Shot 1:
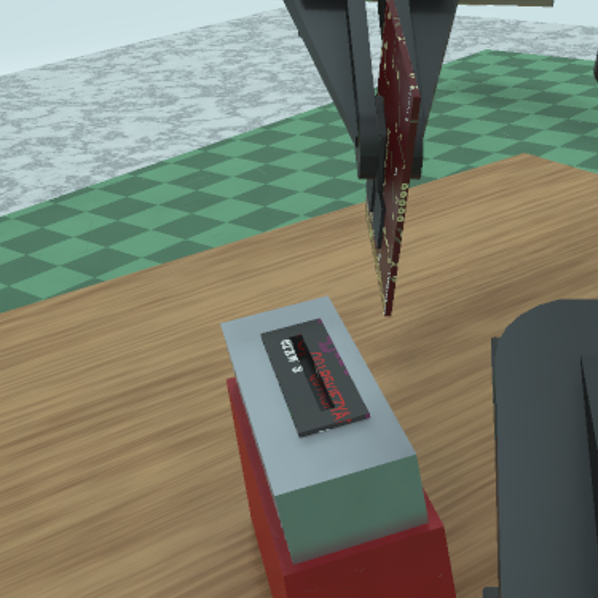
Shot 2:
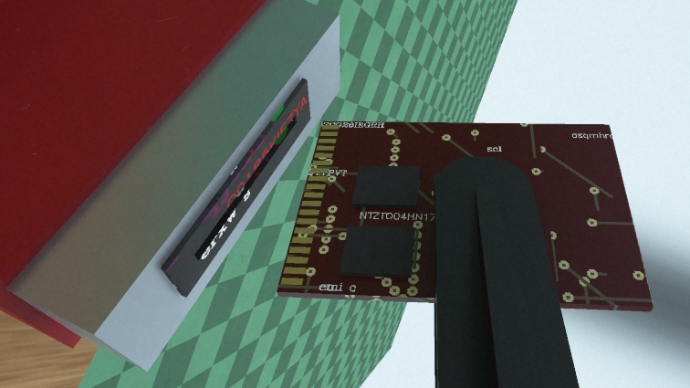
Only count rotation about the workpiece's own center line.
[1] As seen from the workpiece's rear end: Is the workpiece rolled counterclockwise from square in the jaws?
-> Yes

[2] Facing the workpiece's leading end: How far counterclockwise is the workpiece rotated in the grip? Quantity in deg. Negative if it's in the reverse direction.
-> -3.4

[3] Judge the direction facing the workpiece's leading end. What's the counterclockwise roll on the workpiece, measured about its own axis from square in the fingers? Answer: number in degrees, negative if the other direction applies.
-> -3.4

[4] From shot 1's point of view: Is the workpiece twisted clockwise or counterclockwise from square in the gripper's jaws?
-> Counterclockwise
